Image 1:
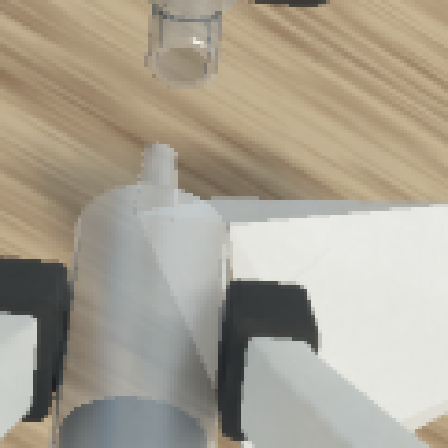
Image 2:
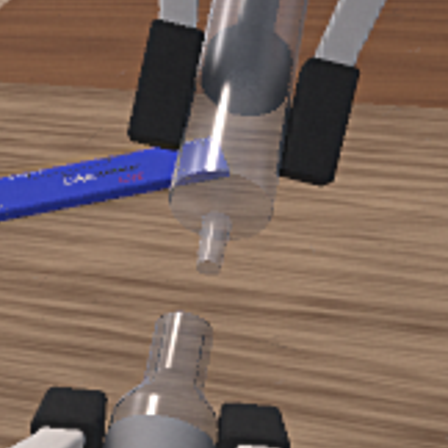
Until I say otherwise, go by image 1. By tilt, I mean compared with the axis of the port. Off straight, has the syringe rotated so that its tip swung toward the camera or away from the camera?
Away from the camera

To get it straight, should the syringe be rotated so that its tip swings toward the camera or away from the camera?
Toward the camera

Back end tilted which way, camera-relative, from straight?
Toward the camera.

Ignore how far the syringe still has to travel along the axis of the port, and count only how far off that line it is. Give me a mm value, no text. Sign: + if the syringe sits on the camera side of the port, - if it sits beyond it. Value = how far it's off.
-1.2

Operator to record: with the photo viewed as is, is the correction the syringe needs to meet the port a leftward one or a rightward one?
Rightward

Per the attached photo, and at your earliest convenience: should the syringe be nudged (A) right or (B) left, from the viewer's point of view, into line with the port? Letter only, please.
A

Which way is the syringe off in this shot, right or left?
It's off to the left.
